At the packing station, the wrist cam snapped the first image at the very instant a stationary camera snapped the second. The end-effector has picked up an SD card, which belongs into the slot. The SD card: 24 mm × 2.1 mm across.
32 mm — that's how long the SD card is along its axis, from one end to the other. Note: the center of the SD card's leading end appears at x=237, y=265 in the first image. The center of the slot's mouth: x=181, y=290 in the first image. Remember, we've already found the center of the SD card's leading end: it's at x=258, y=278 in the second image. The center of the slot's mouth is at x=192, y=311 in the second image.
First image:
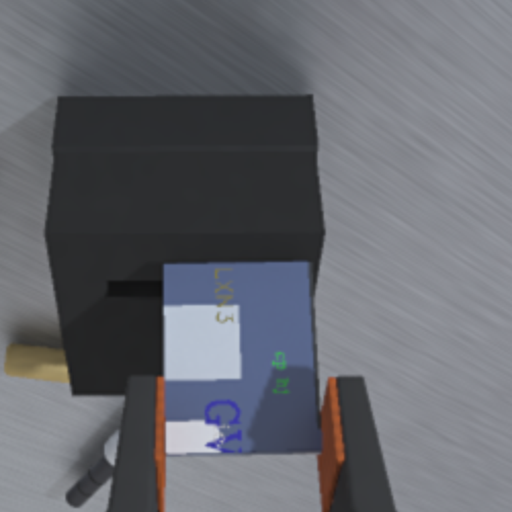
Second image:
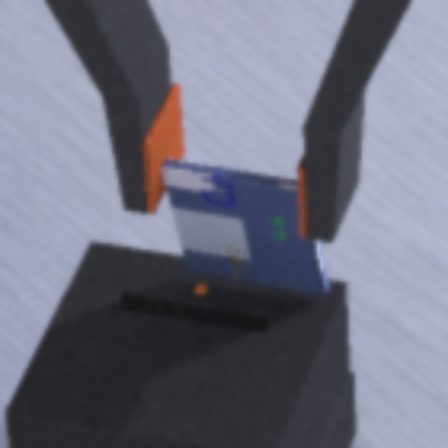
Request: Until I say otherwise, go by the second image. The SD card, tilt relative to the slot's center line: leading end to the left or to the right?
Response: right

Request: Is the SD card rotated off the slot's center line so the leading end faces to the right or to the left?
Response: right

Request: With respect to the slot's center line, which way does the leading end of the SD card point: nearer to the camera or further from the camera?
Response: further

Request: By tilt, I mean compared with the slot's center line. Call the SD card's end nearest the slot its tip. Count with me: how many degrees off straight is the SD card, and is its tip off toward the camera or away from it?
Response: 17 degrees, away from the camera.

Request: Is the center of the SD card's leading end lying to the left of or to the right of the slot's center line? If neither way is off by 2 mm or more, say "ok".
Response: right

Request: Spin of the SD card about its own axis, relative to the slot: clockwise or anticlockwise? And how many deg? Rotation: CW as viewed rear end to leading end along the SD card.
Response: 0°

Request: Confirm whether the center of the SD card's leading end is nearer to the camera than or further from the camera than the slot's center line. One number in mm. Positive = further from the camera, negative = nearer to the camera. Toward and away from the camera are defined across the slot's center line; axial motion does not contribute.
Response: 4.5

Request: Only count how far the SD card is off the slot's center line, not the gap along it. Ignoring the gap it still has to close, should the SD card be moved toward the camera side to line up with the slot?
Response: Yes
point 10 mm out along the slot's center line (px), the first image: x=181, y=334
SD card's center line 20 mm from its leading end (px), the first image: x=241, y=380
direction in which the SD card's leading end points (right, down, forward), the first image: [-0.01, -0.96, 0.27]
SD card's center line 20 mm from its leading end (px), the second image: x=244, y=214
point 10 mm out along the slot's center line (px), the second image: x=188, y=265
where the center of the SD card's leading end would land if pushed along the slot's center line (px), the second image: x=258, y=288
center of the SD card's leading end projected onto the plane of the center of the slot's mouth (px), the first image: x=237, y=255

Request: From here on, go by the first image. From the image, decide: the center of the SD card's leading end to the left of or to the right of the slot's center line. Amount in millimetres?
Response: 9.4 mm right
